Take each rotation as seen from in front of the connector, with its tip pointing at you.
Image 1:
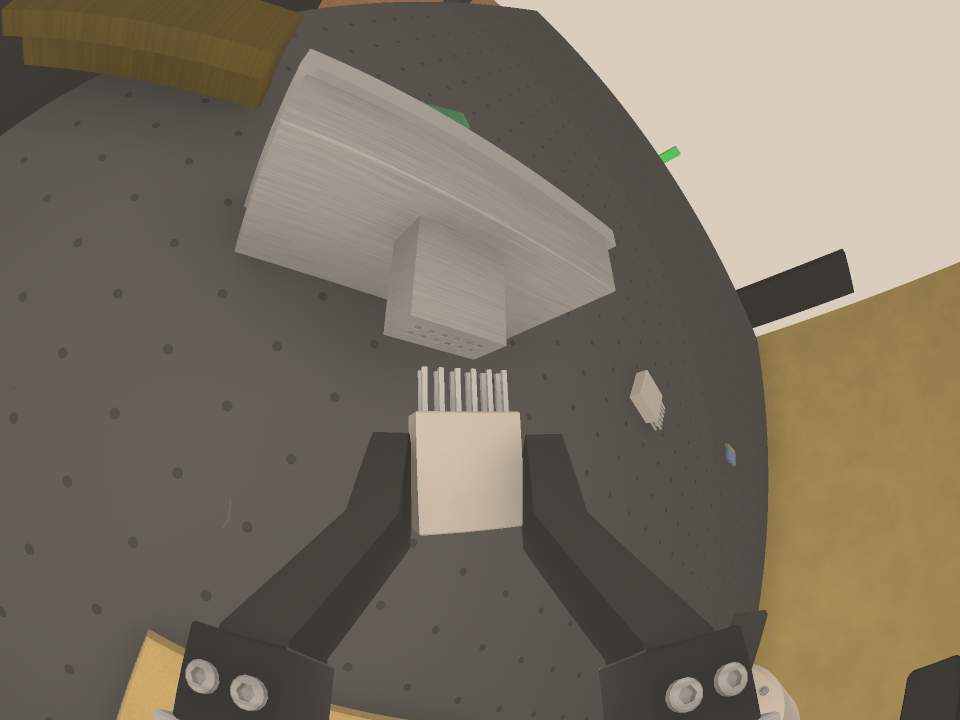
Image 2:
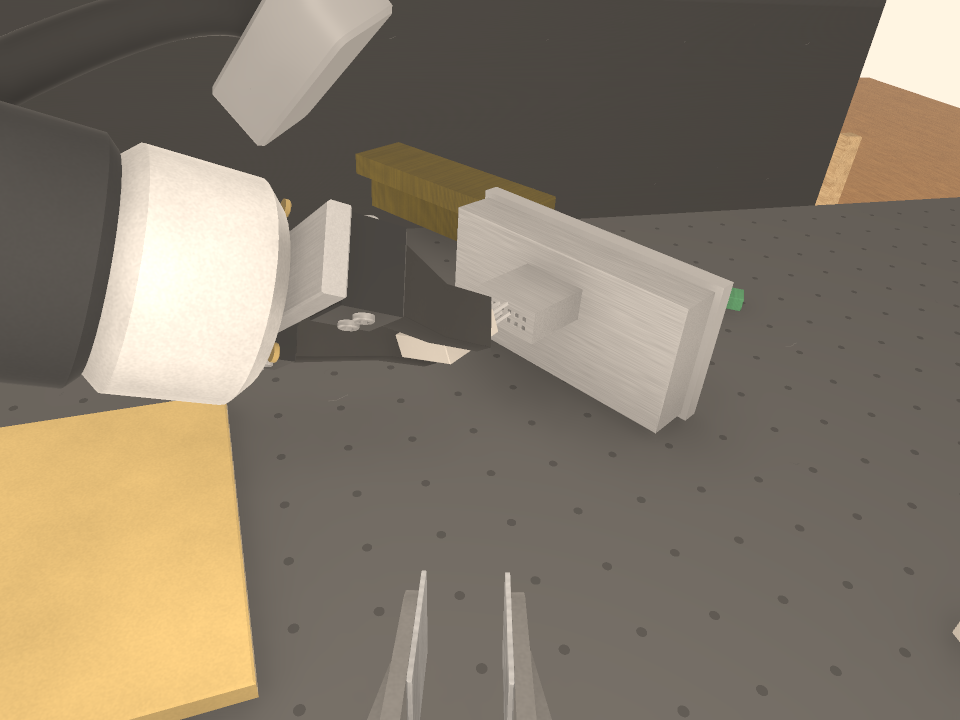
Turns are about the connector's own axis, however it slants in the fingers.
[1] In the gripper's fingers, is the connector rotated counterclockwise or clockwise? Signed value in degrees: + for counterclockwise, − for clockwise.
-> 18
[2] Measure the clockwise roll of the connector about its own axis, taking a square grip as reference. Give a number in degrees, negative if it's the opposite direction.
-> -18
